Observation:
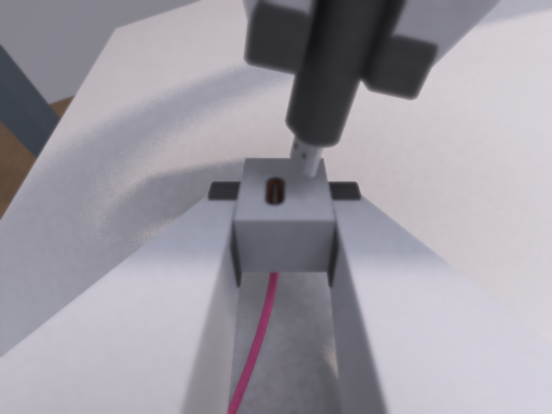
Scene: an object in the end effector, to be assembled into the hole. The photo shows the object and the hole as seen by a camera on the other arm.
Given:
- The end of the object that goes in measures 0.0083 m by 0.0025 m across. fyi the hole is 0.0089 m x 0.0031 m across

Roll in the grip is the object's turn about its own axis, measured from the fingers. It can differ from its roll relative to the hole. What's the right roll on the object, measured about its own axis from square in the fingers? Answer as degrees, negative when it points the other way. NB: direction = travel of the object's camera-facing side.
+23

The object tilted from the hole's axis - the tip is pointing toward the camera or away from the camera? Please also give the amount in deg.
2 deg toward

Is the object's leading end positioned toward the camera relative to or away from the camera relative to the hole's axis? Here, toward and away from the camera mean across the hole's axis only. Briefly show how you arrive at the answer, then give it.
Tip at (301, 165), hole at (275, 190)
Gap along the axis ≈ 7.3 mm
Pushed straight in, it lands at (300, 195)
Its miss has a component of 4.2 px toward the camera
Scale that way ≈ 2.9 px/mm
Offset = 4.2 / 2.9 = 1.4 mm
Answer: Toward

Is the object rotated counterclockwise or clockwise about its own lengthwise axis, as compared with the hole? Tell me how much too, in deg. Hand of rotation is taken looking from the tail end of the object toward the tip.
23 deg counterclockwise
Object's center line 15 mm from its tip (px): (323, 87)
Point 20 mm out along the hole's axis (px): (272, 97)
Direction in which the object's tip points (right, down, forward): [-0.20, 0.76, 0.61]
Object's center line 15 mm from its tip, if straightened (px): (305, 86)
